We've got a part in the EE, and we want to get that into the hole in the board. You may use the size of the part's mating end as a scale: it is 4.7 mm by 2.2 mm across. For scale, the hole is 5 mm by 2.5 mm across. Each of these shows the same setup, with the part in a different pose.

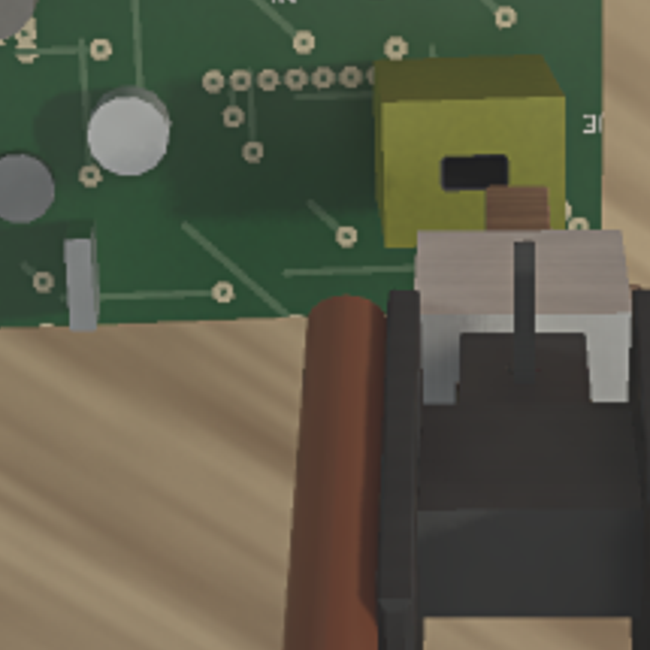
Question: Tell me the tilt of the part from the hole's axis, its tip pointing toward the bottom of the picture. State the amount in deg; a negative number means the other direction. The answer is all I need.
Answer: -6

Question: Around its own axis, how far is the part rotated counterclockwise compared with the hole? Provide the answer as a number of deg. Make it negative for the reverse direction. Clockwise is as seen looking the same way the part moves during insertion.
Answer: 0

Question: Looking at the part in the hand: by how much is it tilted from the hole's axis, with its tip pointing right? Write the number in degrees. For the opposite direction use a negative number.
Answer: +5

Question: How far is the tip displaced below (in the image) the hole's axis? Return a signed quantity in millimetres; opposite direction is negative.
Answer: -0.7

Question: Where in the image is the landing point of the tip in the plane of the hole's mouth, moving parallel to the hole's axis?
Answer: x=503, y=164

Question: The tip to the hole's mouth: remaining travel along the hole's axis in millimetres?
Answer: Can't tell exactly from nearly end-on: roughly 2 to 22 mm. A look from the side would help.

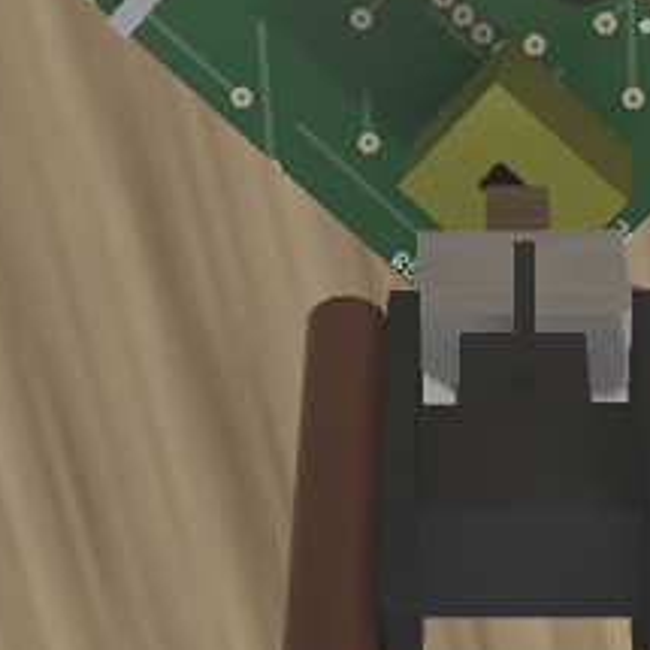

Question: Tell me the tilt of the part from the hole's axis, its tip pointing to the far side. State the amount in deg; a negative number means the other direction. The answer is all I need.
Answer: -4

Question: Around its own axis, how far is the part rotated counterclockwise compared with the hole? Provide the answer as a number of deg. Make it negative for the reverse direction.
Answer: +43

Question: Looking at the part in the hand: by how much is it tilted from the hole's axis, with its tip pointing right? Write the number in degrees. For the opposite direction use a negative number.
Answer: -6

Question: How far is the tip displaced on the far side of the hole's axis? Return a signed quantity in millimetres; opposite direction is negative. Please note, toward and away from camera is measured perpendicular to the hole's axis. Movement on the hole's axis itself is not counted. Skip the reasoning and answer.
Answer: -3.5

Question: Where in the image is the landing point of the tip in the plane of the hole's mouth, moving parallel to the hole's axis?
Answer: x=526, y=154

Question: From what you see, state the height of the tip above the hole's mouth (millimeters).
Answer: 12.4 mm

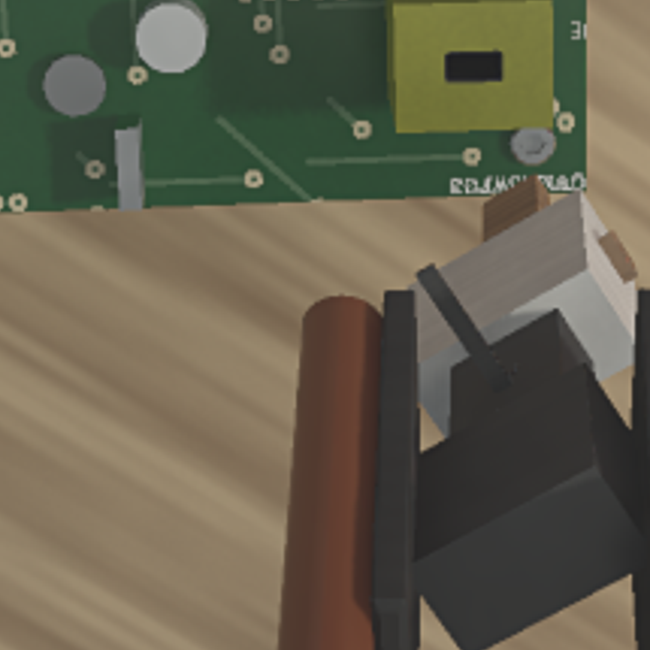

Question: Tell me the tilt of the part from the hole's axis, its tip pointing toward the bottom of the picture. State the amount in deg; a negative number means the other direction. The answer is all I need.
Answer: -6

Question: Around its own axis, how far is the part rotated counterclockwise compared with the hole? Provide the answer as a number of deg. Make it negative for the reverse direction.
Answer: +31

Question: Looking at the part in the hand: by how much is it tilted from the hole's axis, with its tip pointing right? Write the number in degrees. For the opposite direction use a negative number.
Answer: +5

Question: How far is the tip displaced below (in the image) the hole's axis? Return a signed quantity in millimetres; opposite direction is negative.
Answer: +1.1

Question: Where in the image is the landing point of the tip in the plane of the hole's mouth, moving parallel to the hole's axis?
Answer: x=472, y=79

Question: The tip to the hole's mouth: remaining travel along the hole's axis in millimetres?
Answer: Can't tell exactly from nearly end-on: roughly 31 to 55 mm. A look from the side would help.

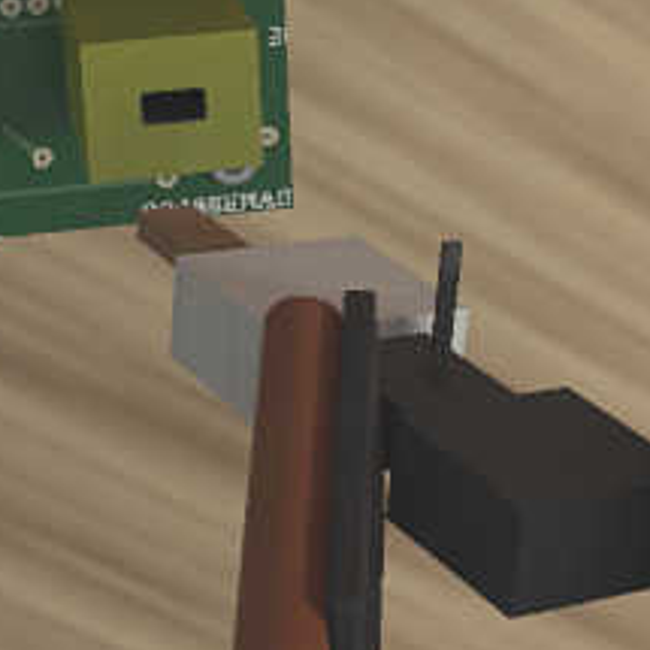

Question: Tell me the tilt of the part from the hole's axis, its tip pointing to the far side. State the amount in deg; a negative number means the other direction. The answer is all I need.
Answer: -6

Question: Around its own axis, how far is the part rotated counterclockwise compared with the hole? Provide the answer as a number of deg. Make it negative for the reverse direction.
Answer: -7

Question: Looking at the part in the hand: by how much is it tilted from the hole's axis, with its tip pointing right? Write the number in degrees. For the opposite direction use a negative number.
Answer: -17

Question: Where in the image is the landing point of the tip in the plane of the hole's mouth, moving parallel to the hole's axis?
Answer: x=124, y=118

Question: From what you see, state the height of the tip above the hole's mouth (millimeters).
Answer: 22.4 mm

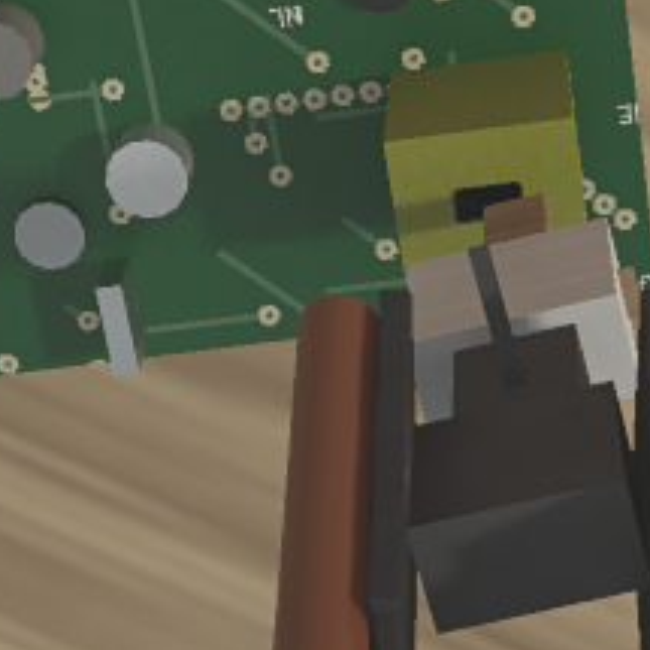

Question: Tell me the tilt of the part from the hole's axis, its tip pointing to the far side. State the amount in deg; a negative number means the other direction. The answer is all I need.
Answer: +2

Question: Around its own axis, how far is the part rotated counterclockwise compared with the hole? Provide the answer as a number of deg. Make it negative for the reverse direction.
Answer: +7

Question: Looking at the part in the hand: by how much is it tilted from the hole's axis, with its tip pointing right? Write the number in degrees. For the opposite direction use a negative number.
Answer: 0

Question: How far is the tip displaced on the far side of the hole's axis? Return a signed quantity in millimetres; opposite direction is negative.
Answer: -0.2

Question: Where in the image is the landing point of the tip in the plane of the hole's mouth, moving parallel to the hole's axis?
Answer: x=516, y=199

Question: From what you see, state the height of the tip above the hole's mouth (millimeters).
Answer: 2.4 mm

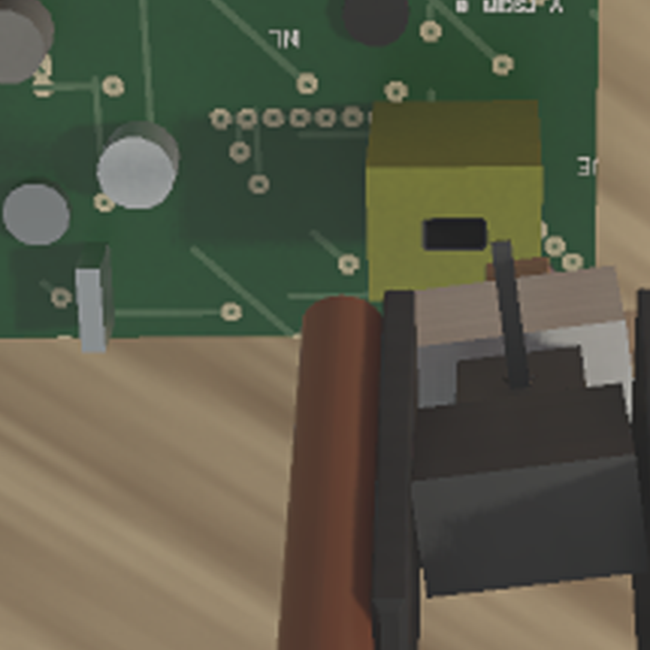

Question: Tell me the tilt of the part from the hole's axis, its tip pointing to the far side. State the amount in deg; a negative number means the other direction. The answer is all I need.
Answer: +8

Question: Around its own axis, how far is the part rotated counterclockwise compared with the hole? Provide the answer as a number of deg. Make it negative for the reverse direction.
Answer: +7

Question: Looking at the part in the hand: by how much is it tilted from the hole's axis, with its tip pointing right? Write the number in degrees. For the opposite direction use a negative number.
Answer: 0

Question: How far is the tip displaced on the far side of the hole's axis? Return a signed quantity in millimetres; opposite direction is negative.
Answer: -3.5

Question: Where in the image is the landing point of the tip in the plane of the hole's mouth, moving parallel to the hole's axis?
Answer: x=515, y=195

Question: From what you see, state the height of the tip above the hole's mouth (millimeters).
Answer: 16.1 mm

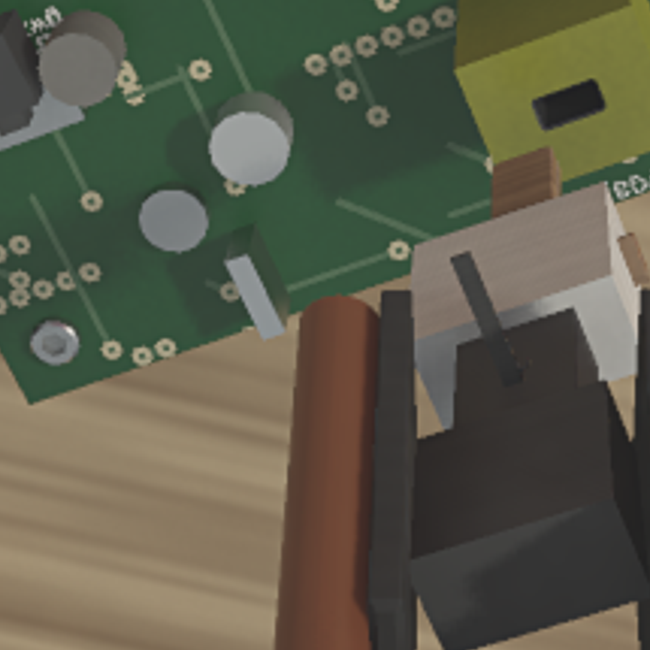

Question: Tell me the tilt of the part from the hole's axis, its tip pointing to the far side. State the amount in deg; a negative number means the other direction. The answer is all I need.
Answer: 0

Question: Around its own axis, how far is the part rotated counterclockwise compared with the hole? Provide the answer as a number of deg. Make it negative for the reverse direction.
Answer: 0

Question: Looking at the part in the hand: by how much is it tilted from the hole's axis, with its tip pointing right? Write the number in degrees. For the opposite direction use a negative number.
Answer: 0

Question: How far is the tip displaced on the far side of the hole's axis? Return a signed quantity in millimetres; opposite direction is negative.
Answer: +1.4

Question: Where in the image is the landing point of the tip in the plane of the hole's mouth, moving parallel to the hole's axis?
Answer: x=526, y=122

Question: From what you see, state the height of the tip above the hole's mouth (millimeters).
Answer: 8.1 mm

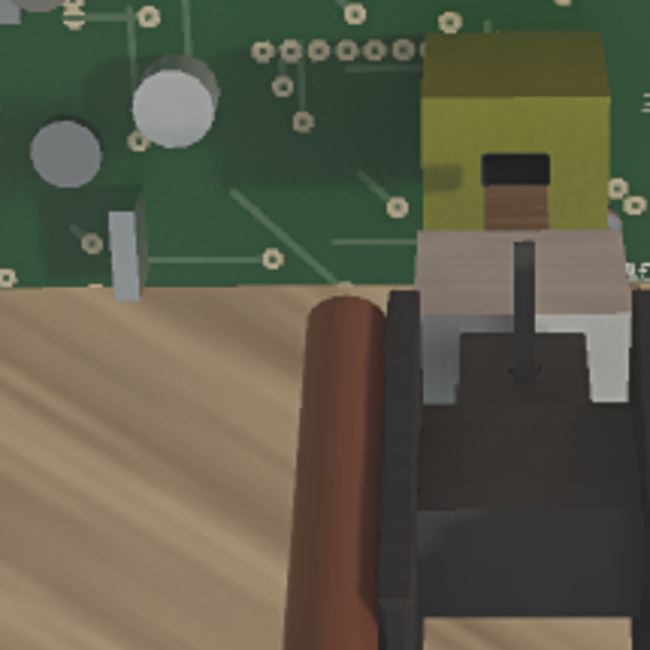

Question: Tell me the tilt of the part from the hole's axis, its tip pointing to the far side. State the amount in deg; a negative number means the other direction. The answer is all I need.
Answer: 0

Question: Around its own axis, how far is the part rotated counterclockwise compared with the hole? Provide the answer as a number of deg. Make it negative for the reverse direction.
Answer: 0

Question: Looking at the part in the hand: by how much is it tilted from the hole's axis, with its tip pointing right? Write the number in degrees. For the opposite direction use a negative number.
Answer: 0

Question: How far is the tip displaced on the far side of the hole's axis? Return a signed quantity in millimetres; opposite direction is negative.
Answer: 0.0

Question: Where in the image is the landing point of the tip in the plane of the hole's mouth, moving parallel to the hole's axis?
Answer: x=515, y=170

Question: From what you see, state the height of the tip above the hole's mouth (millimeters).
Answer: 5.8 mm
